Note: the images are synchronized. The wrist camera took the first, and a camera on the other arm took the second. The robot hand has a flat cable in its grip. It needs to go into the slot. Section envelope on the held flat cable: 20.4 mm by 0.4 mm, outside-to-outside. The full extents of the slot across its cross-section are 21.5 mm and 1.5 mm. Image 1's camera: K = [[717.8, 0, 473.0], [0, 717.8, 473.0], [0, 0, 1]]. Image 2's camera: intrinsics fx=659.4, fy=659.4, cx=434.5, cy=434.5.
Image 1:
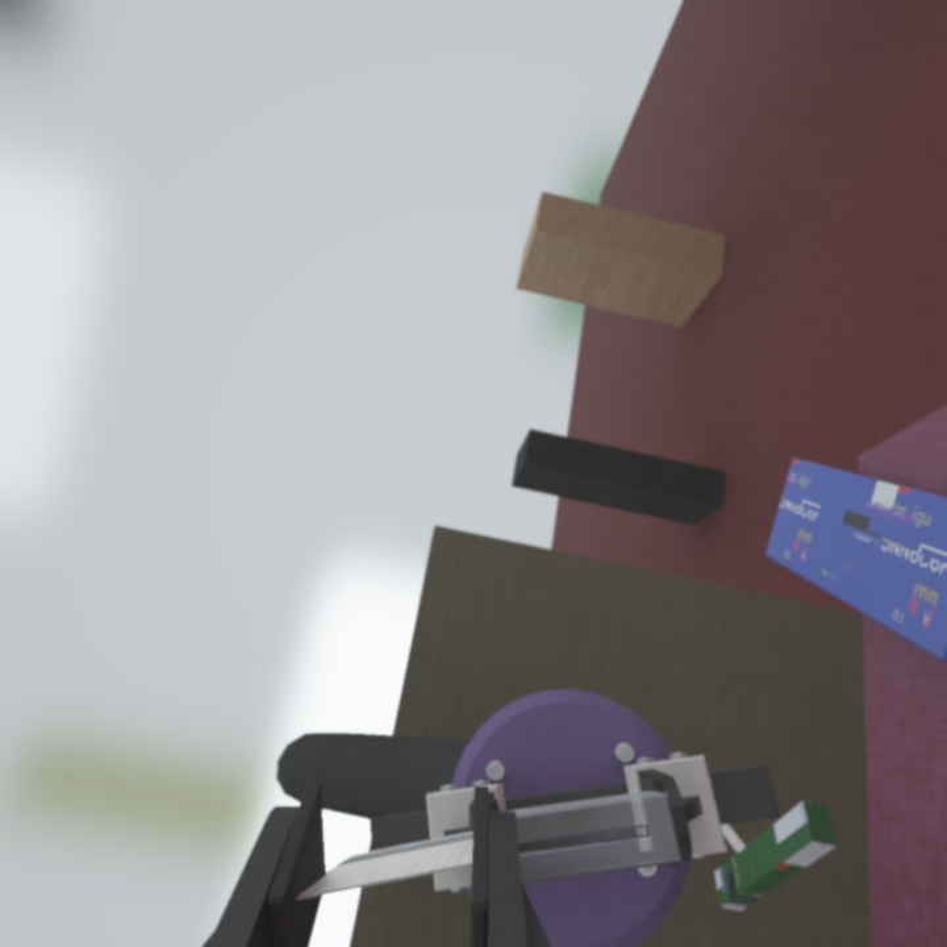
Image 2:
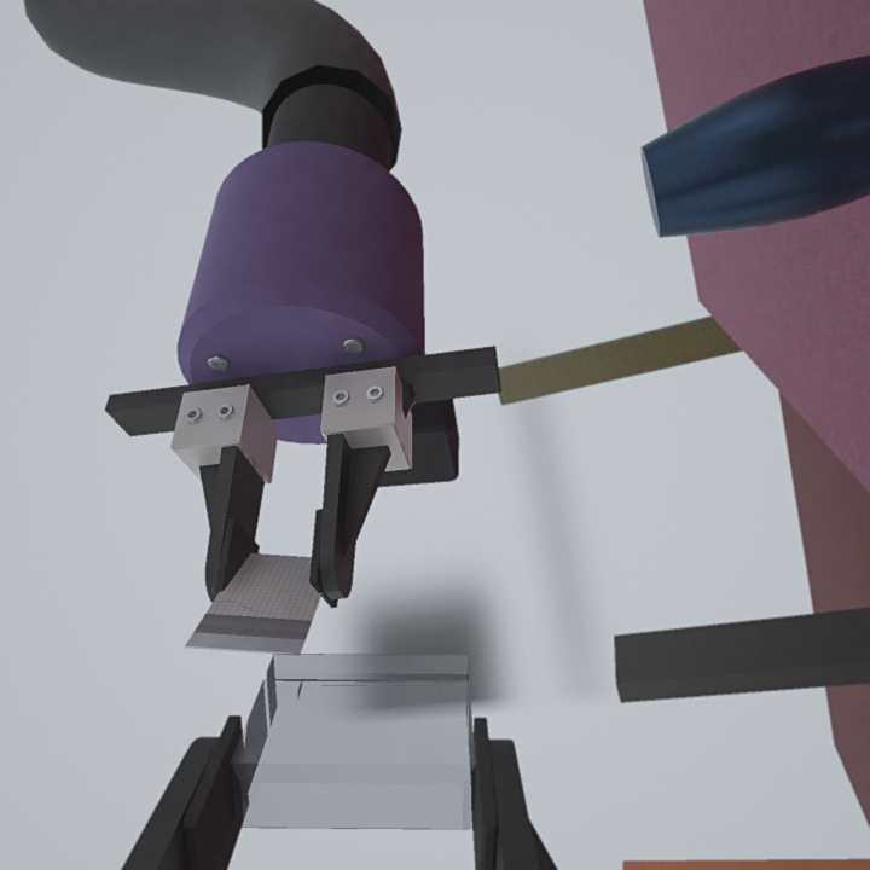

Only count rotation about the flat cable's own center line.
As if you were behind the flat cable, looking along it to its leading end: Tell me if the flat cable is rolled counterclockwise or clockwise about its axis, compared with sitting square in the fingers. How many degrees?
11.5° counterclockwise
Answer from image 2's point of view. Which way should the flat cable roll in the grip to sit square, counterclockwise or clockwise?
counterclockwise
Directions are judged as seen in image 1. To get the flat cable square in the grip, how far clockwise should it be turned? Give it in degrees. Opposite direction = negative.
11.5
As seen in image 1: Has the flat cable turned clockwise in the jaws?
no
